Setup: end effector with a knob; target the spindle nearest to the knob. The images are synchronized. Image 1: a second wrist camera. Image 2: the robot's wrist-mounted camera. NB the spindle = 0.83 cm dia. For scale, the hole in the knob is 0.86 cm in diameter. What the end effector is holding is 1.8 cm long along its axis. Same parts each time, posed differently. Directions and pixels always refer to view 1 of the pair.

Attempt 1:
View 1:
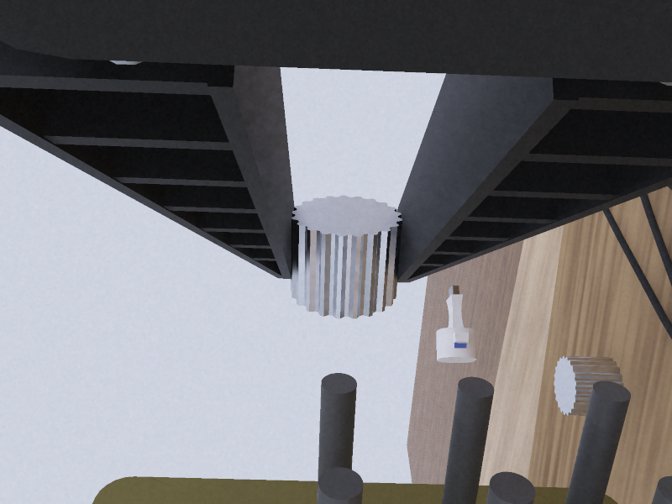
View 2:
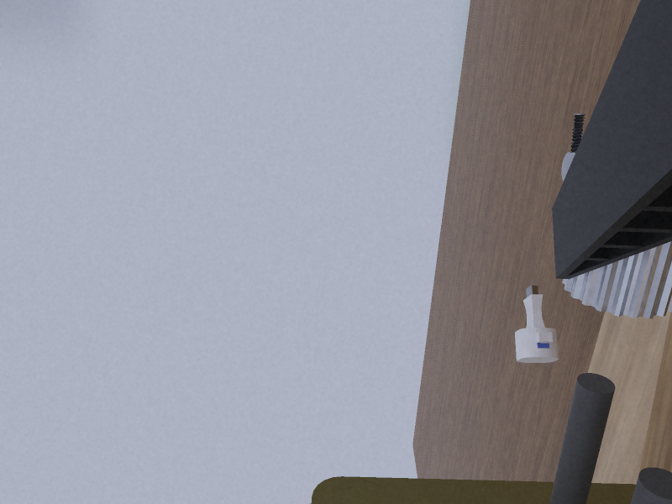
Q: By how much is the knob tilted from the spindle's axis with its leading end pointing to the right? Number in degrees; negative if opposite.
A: 0
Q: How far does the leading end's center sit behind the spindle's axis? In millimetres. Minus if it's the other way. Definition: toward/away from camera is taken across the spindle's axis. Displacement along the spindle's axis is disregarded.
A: 0.0
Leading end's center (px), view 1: x=343, y=291
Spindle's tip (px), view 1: x=339, y=383

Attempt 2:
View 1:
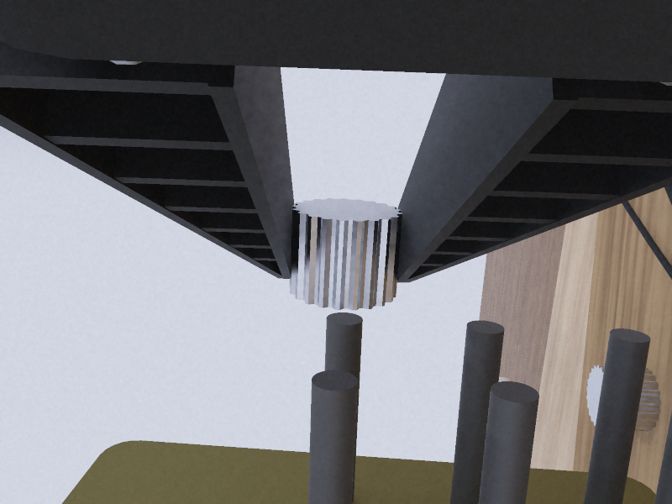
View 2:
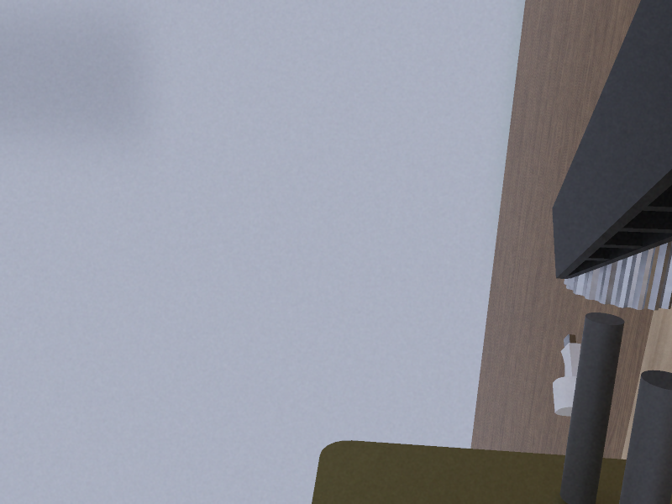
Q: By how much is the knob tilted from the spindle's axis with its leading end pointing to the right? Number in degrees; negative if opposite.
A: -1
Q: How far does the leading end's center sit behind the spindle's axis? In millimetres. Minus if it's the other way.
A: -7.0
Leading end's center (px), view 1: x=342, y=291
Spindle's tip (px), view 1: x=344, y=318

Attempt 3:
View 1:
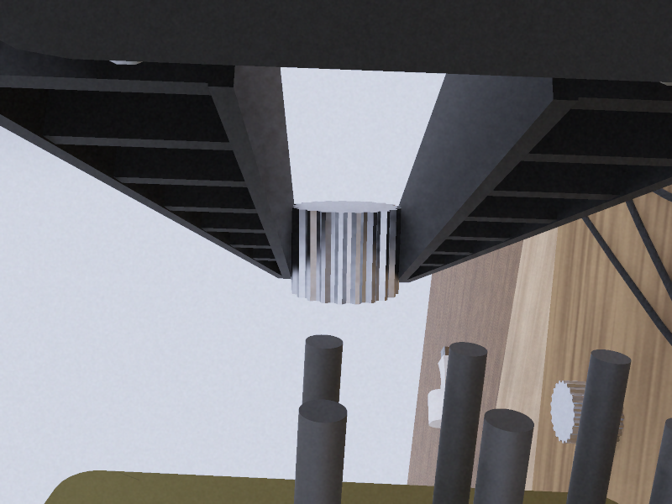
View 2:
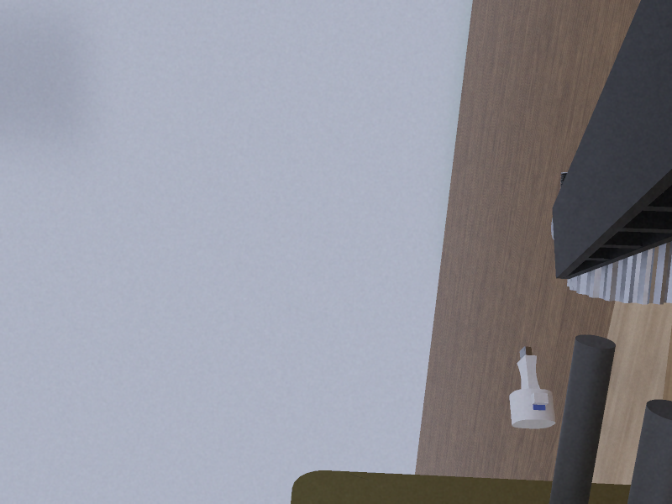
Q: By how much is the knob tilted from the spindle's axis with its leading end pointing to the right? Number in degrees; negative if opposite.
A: 3
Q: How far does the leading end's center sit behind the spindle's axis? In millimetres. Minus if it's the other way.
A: -1.2
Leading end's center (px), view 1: x=344, y=290
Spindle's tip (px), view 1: x=324, y=341

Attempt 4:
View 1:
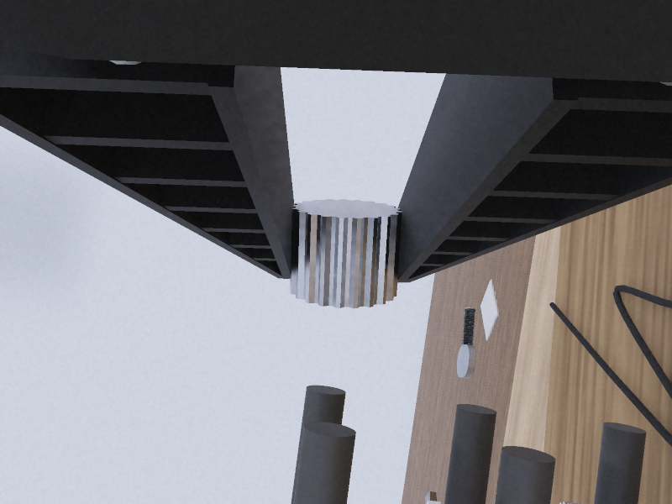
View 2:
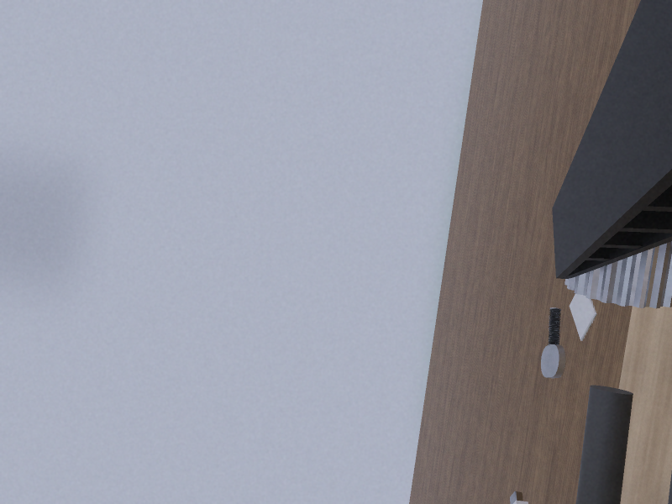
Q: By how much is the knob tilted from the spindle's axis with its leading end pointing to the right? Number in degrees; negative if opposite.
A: 5
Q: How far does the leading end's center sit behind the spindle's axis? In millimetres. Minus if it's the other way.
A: 2.7
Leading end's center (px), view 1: x=343, y=290
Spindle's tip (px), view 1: x=326, y=389

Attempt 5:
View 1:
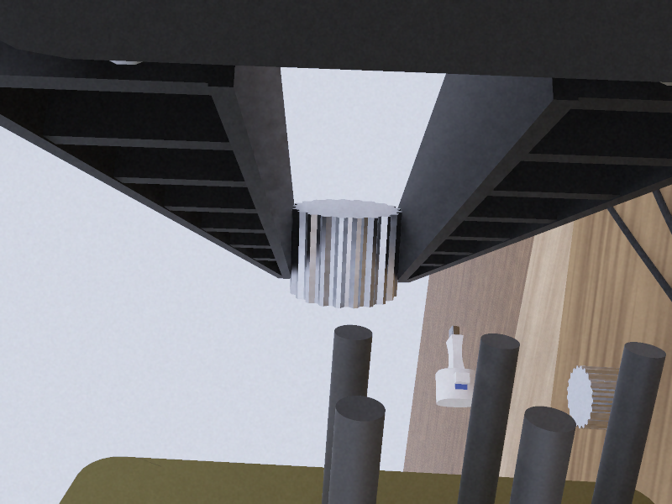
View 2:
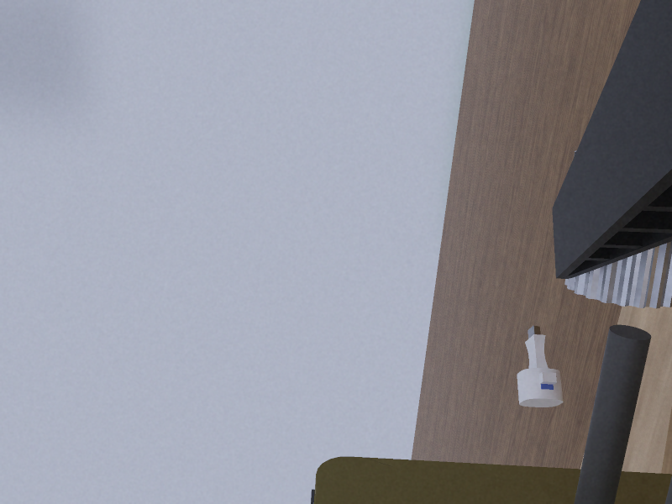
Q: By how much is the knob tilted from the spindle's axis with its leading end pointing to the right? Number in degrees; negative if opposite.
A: 2
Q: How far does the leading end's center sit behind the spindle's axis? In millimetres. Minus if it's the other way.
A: 1.6
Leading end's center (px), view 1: x=343, y=290
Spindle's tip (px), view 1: x=353, y=332

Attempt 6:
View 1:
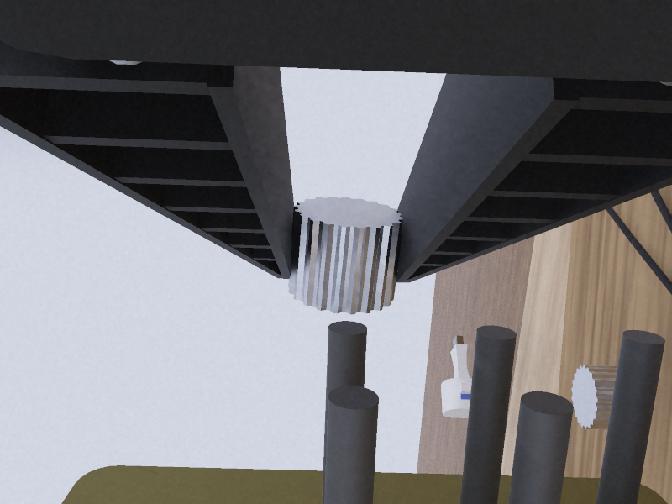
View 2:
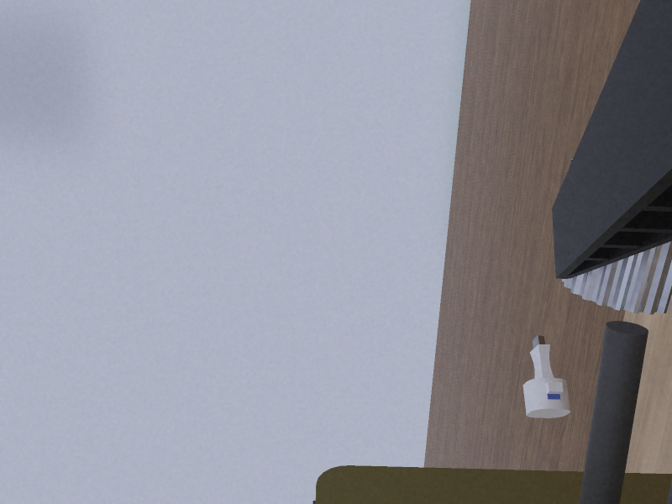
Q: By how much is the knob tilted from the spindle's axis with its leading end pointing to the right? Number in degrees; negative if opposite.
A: -3
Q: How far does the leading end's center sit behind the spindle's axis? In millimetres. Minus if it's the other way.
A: 3.2
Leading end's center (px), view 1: x=341, y=291
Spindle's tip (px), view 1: x=347, y=327
